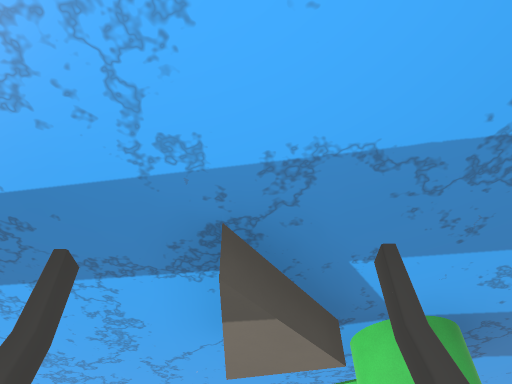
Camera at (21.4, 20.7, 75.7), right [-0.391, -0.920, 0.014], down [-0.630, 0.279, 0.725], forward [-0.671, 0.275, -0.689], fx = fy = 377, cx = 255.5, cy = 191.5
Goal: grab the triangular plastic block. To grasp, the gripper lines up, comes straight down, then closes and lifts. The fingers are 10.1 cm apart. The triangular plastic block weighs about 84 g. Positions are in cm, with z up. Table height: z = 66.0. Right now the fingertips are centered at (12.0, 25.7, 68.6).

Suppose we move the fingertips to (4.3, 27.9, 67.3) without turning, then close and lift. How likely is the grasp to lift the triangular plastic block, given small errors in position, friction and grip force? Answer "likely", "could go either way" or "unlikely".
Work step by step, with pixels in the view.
Open fingertips: (157, 324) and (355, 321)
Their height above the table: 1.3 cm
Way in: clear.
The fingers overlap it by 1.3 cm from their tips.
Width at the pads: 4.7 cm
Once gripped, the pads press on it about 20° from head-on.
Weight: about 84 g
Center of mass: (267, 324), 0.2 cm horizontally from the middle of where it's gripped
The pads can hold that.
Answer: likely

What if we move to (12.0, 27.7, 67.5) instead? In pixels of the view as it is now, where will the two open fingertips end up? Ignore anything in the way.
(40, 247) and (316, 242)

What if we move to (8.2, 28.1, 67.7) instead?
(101, 298) and (333, 294)

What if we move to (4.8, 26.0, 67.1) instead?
(184, 310) and (389, 306)

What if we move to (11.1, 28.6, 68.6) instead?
(29, 289) and (302, 284)

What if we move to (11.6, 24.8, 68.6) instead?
(105, 258) and (407, 253)

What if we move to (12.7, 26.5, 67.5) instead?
(51, 228) and (343, 223)
